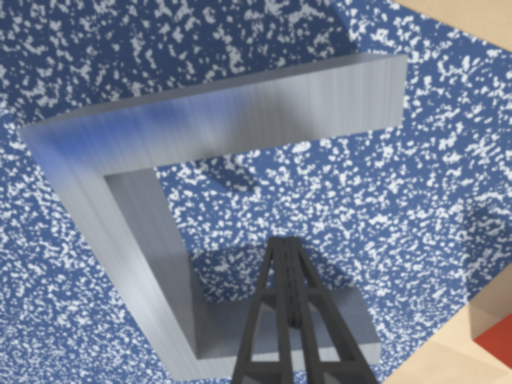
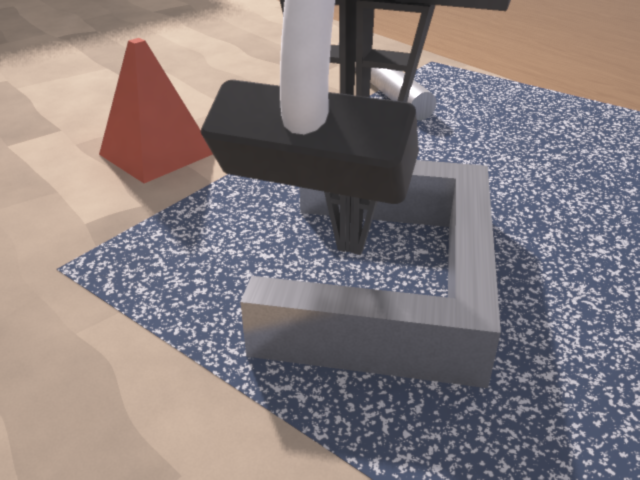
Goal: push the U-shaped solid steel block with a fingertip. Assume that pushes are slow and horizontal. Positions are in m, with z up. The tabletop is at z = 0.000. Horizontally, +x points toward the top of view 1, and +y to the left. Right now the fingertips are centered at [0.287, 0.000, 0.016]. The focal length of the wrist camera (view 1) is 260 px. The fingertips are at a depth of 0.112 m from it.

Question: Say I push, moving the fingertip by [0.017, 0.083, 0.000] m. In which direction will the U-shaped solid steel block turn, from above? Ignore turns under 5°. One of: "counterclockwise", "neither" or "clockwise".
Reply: counterclockwise

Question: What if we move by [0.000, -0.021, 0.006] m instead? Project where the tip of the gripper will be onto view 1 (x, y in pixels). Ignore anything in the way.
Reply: [335, 250]
